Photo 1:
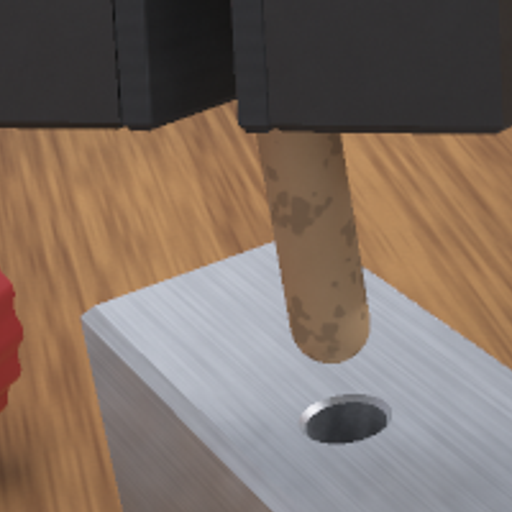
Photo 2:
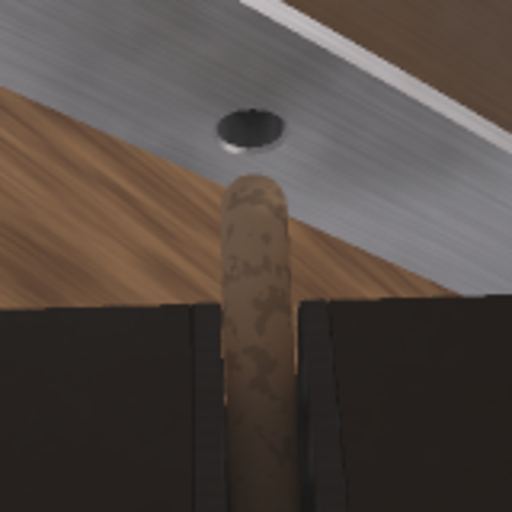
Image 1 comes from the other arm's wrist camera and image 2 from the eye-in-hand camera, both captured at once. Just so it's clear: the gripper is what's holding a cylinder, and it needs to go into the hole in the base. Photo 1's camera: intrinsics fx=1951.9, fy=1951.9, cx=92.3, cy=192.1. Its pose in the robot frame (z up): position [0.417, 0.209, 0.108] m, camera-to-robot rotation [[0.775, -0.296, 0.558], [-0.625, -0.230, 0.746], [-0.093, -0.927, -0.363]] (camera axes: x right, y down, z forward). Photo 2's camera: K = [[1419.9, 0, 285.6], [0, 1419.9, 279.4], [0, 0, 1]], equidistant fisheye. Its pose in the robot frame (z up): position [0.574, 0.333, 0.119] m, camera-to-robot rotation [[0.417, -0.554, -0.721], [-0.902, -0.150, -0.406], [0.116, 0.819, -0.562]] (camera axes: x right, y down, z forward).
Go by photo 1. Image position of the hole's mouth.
(345, 418)
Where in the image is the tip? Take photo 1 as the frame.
(335, 357)
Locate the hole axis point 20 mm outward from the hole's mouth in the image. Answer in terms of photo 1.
(300, 142)
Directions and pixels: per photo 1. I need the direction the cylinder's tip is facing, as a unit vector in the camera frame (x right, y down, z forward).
[0.19, 0.90, 0.39]
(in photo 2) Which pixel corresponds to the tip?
(253, 180)
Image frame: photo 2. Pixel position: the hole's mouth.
(250, 132)
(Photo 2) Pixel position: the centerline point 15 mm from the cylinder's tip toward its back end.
(259, 350)
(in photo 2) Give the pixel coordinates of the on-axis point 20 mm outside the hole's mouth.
(259, 355)
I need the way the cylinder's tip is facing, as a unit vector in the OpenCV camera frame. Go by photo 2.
[-0.04, -0.87, 0.50]
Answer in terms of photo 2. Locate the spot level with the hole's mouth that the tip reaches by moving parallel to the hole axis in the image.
(251, 132)
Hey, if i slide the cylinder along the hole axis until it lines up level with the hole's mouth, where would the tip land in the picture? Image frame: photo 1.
(345, 418)
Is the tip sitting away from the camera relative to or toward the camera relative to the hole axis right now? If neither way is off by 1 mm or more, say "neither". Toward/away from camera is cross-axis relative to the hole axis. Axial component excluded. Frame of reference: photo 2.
neither
